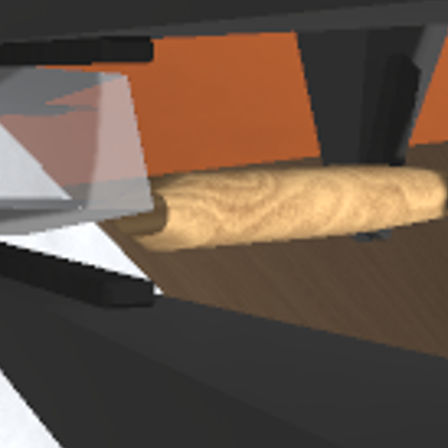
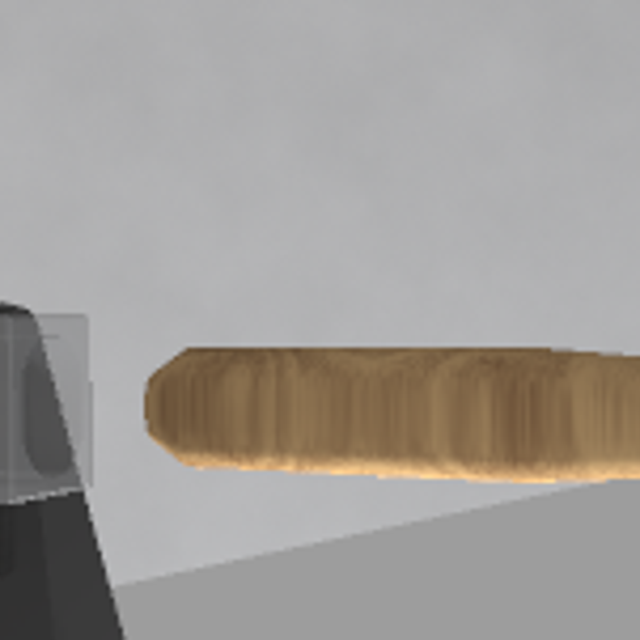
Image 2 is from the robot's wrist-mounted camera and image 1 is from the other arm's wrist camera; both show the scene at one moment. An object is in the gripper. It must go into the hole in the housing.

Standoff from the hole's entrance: 8.6 mm
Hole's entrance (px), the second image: (53, 406)
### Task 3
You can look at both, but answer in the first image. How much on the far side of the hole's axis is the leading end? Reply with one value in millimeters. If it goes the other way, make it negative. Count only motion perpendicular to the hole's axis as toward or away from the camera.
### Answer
-1.5
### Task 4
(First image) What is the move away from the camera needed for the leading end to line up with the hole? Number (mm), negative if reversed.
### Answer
1.5
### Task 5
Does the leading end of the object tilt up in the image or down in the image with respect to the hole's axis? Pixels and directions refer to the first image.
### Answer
Down
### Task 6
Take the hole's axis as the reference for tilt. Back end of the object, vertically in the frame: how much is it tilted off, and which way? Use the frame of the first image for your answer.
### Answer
3°, up
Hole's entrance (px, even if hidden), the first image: (74, 159)
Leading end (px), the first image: (140, 213)
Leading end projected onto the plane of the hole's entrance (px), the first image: (86, 213)
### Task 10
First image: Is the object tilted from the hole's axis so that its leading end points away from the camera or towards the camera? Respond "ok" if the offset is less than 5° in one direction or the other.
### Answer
ok
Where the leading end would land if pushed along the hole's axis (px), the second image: (86, 405)
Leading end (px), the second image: (158, 406)
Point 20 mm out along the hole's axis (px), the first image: (196, 164)
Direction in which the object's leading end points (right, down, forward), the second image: [-0.89, 0.01, 0.46]
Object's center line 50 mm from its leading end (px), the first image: (400, 196)
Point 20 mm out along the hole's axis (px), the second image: (233, 408)
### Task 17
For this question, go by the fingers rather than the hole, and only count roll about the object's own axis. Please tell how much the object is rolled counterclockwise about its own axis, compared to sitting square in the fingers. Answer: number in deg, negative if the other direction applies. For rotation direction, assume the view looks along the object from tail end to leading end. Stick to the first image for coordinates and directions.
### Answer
0
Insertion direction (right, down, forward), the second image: [-0.91, 0.02, 0.42]
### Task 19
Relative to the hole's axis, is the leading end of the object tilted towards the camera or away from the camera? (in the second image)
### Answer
Away
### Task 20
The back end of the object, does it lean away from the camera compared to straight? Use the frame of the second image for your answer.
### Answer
No
